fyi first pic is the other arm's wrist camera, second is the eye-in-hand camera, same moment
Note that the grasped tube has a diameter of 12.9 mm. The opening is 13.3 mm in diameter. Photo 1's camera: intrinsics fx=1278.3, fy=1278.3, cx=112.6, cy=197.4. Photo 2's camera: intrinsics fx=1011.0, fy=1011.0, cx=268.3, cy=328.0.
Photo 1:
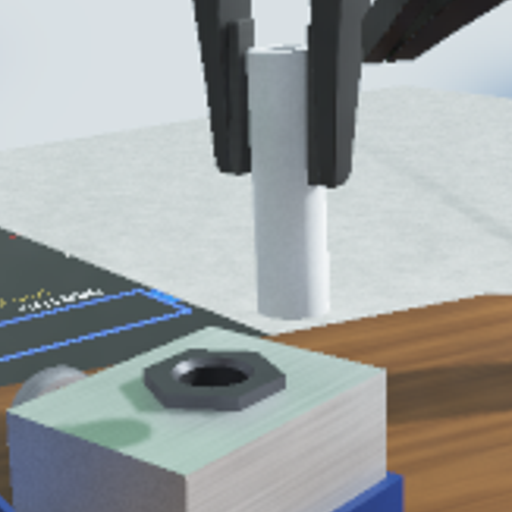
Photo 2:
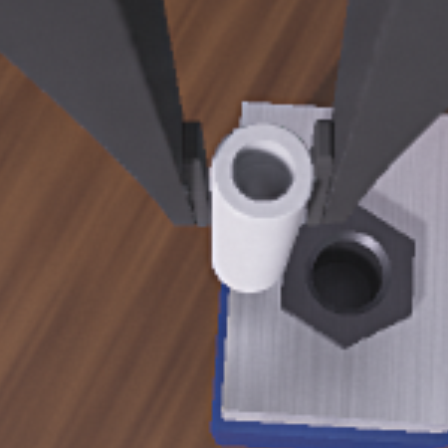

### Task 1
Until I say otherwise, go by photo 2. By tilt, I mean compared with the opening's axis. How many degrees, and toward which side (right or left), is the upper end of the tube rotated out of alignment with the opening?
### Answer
2° to the right
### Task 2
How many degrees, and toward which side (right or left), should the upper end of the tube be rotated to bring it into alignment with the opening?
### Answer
2° to the left
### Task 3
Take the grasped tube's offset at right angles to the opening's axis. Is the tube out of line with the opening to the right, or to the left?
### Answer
left
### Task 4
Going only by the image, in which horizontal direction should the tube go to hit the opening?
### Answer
Rightward
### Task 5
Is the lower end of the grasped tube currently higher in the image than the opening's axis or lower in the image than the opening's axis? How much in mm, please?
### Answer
0.5 mm lower
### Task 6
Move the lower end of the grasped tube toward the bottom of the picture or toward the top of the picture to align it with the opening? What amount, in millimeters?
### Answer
0.5 mm up
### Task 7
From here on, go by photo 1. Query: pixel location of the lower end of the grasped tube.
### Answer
(293, 309)
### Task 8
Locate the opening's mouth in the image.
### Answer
(212, 371)
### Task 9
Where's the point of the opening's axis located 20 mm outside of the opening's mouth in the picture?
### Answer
(209, 272)
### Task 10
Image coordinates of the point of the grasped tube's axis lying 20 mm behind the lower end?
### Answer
(289, 201)
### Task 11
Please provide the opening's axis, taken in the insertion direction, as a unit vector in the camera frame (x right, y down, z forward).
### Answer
[0.05, 0.97, 0.23]
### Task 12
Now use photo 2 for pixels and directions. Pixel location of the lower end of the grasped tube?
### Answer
(249, 255)
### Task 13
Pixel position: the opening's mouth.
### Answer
(348, 273)
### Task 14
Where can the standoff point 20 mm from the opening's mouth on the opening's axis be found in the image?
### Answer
(360, 247)
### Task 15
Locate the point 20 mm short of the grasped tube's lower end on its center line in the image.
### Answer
(254, 225)
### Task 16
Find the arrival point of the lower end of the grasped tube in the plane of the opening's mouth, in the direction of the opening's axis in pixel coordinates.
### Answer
(248, 275)
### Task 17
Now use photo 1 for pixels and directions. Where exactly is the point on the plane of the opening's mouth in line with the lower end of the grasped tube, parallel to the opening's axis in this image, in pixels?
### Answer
(295, 390)
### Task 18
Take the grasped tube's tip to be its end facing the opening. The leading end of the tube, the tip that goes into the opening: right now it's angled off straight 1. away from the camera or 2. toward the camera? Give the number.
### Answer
2
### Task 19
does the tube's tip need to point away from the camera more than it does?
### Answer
yes
